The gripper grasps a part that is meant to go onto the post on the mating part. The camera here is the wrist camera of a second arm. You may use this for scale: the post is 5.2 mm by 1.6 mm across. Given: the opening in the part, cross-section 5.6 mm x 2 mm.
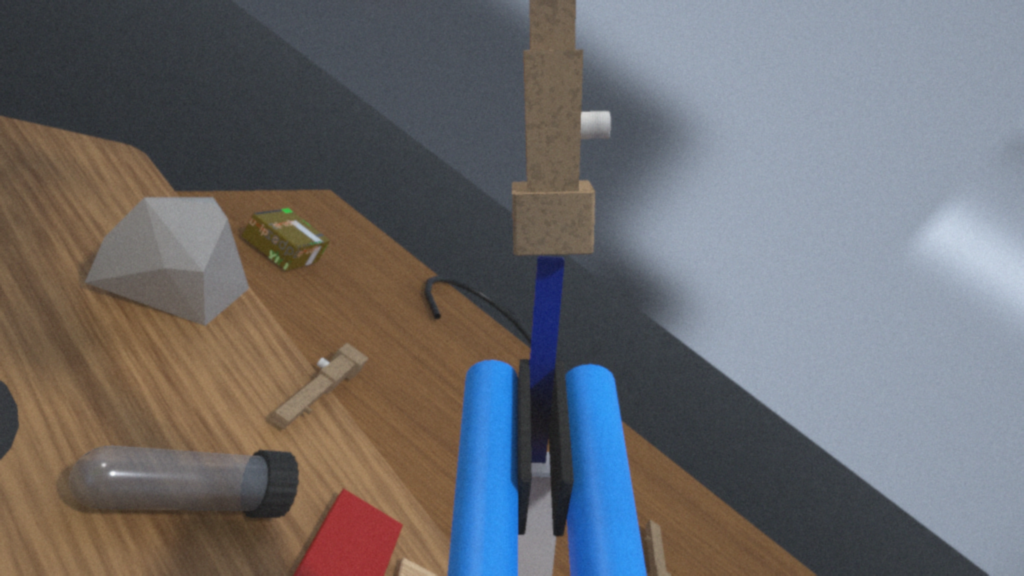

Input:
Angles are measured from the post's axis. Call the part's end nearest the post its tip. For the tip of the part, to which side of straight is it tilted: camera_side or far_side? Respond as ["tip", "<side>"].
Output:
["tip", "camera_side"]
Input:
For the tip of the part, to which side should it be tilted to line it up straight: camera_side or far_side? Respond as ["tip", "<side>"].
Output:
["tip", "far_side"]
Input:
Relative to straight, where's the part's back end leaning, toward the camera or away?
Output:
It's leaning away from the camera.
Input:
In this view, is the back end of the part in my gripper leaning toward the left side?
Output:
Yes
